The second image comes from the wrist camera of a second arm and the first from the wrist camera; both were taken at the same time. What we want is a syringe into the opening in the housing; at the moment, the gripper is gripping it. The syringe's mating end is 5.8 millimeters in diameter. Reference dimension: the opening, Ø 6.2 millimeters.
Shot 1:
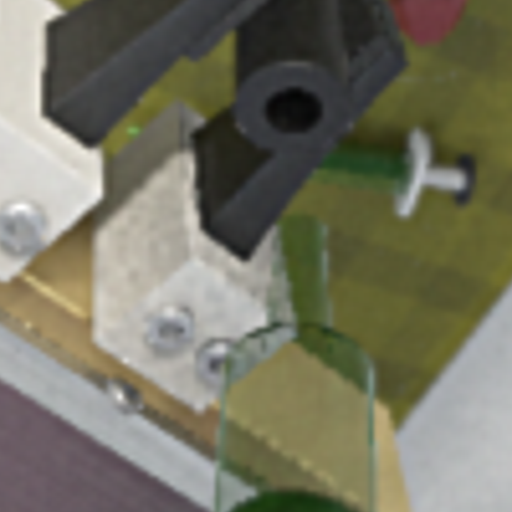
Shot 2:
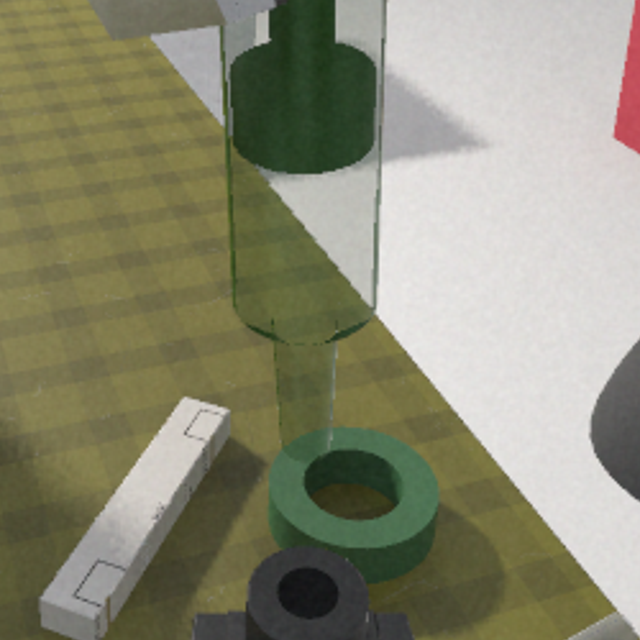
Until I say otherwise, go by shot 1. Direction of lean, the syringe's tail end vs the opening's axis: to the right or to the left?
left

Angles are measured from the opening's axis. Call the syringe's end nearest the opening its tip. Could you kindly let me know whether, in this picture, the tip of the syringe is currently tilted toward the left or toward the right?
The tip is tilted toward the right.

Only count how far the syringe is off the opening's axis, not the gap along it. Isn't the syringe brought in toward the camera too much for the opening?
Yes
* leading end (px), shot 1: (300,231)
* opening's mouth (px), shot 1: (293,111)
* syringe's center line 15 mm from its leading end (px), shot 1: (297,353)
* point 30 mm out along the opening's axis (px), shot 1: (306,325)
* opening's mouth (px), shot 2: (307,592)
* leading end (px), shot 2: (305,443)
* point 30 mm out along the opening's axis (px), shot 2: (318,355)
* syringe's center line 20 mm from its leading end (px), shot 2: (304,271)
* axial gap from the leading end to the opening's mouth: 19.1 mm
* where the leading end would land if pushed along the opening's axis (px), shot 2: (300,587)
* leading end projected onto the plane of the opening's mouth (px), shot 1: (292,103)

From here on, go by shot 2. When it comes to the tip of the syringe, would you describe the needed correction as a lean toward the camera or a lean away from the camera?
Toward

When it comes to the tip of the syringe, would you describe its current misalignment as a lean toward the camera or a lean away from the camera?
Away
